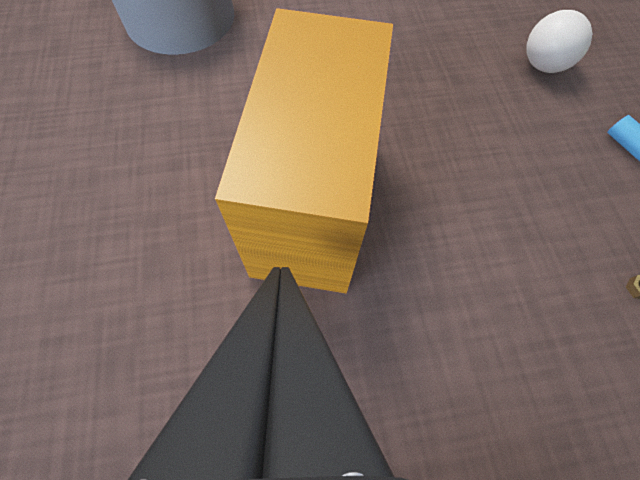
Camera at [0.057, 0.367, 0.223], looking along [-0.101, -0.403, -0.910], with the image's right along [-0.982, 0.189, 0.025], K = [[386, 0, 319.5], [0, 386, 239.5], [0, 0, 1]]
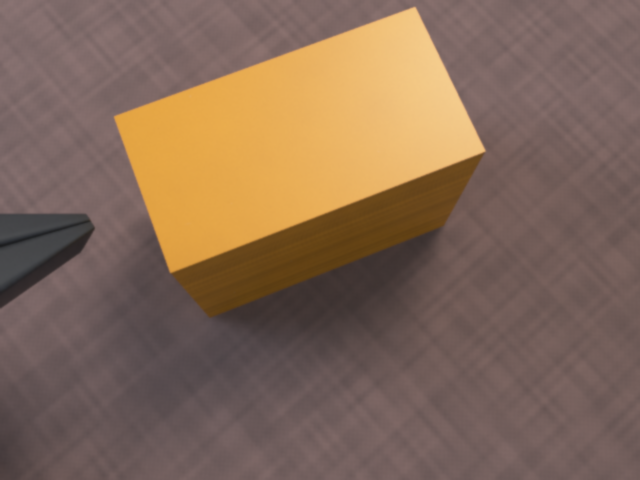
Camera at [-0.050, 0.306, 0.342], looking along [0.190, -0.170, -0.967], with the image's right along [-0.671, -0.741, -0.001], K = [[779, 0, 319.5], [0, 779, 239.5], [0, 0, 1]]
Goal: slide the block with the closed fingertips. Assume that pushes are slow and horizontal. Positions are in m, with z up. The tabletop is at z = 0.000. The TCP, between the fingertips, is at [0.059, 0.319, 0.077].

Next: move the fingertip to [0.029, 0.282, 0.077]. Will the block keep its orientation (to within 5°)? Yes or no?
No

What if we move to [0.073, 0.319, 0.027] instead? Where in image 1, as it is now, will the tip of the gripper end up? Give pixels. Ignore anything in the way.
[262, 319]

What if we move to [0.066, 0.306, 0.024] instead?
[273, 295]
